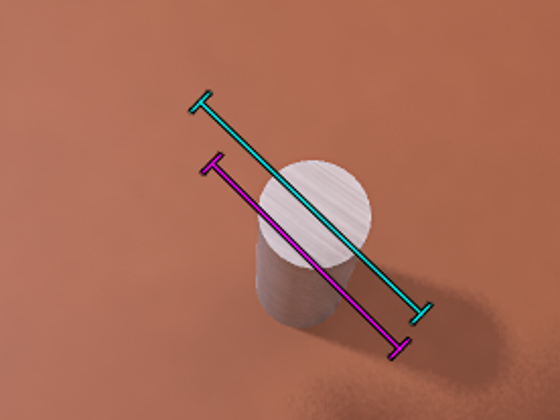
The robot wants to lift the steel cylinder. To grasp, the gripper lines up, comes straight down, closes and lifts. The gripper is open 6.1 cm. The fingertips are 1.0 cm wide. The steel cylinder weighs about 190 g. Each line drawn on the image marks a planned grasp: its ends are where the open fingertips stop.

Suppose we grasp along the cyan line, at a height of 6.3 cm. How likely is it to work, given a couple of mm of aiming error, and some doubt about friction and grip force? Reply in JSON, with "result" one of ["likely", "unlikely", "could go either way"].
{"result": "unlikely"}
